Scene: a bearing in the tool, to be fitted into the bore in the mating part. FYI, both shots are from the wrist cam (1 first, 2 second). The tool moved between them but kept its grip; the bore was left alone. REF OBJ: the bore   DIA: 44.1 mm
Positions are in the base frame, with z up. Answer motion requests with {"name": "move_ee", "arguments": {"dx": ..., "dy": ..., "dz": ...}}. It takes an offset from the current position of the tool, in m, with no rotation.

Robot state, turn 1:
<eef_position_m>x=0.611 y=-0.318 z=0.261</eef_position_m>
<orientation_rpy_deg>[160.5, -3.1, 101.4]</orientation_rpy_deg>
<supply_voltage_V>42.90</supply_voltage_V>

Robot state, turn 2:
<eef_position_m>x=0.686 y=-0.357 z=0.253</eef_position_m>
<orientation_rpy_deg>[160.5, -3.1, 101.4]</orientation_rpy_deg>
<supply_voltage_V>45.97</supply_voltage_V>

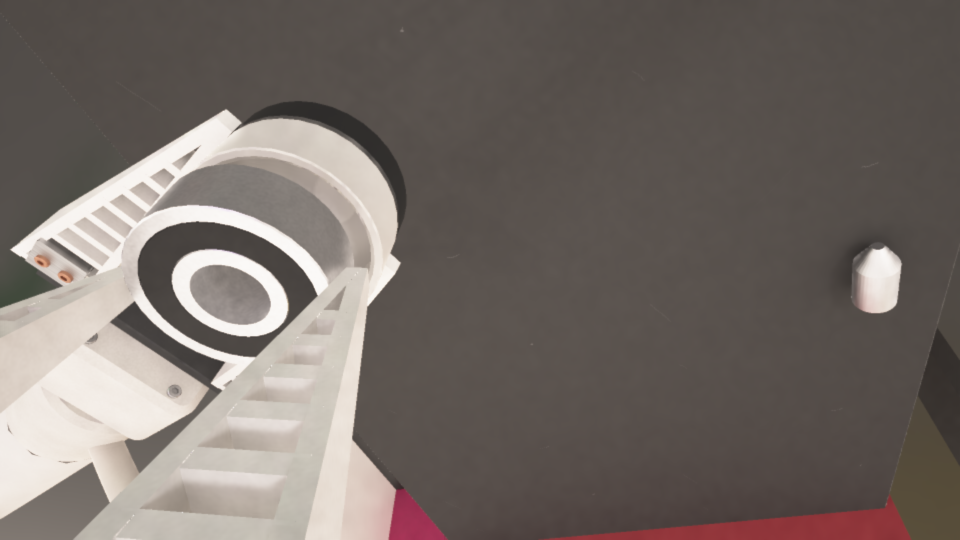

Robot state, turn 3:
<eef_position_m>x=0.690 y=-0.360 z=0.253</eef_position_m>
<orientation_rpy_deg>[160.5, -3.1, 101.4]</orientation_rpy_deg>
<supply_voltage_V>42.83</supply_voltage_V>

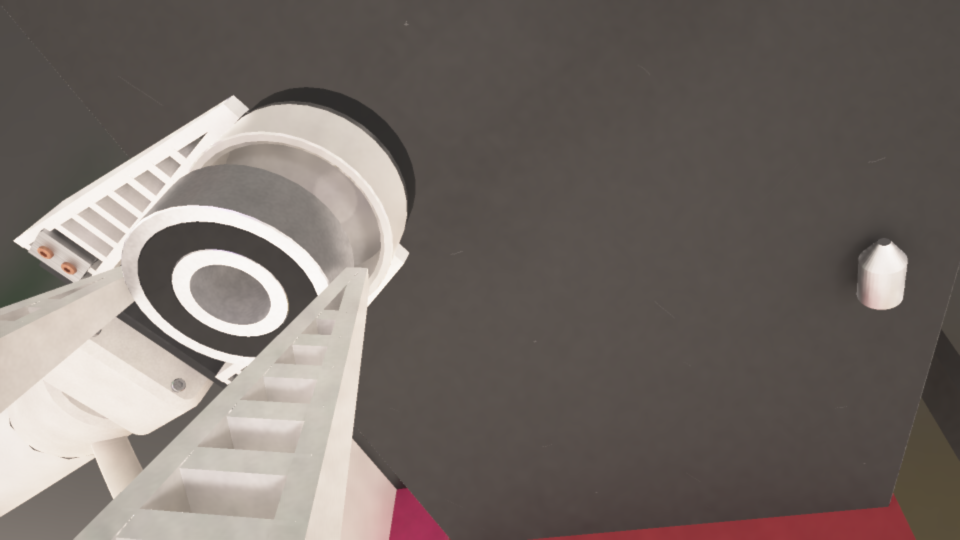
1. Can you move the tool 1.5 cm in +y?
{"name": "move_ee", "arguments": {"dx": 0.000, "dy": 0.015, "dz": 0.000}}

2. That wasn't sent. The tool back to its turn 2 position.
{"name": "move_ee", "arguments": {"dx": -0.004, "dy": 0.003, "dz": 0.000}}
